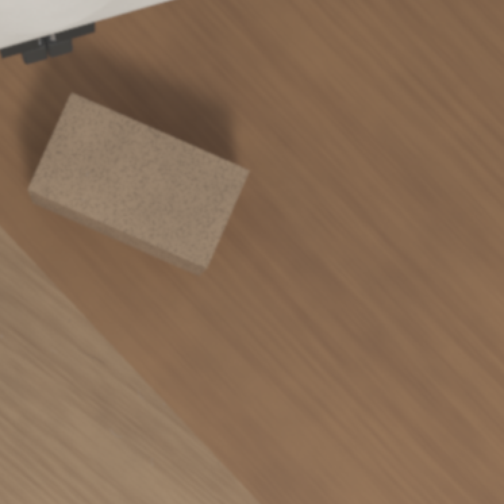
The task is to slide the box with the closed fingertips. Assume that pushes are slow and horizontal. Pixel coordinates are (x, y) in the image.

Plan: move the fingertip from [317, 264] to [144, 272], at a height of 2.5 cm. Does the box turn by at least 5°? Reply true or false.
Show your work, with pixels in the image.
In the image, it goes mostly left.
The center of mass is at [137, 187].
The push's line passes below the center of mass.
Pushing left, below the center of mass, turns it clockwise.
Answer: true
